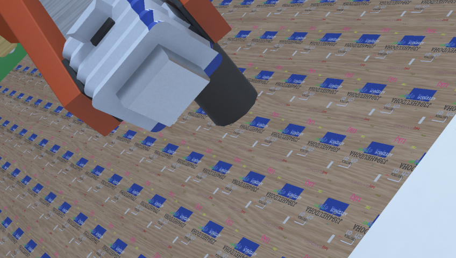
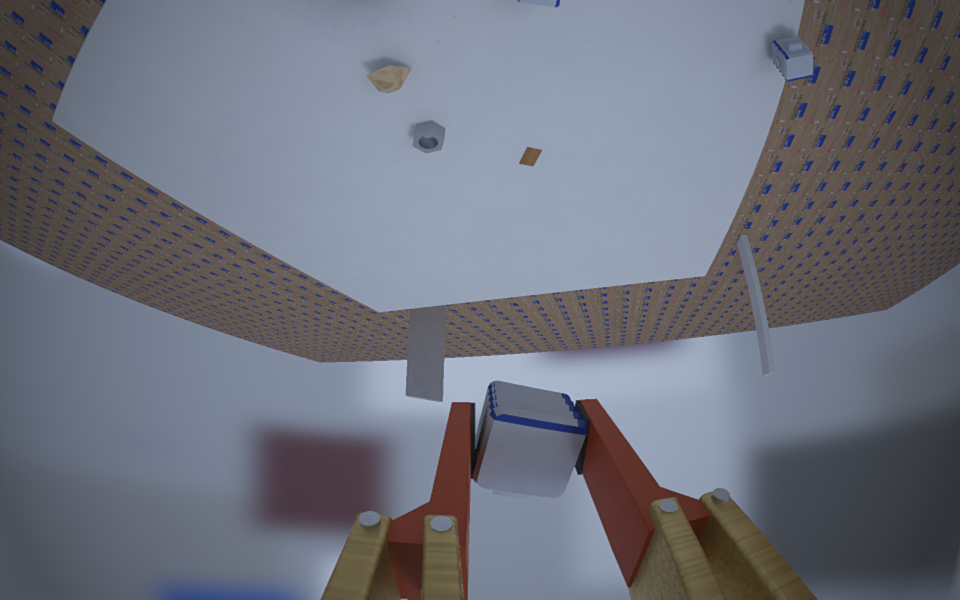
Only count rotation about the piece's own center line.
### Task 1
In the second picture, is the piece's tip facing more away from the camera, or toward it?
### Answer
Away
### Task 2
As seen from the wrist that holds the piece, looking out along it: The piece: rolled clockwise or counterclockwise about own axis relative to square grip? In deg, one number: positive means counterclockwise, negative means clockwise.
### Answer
-13
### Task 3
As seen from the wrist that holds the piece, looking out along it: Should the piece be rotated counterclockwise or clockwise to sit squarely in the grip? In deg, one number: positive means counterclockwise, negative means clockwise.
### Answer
+13
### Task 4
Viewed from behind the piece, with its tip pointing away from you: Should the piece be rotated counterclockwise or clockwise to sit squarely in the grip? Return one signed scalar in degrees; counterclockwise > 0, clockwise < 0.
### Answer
+13
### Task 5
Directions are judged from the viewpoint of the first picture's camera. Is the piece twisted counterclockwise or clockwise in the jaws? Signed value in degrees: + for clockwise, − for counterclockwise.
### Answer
-13
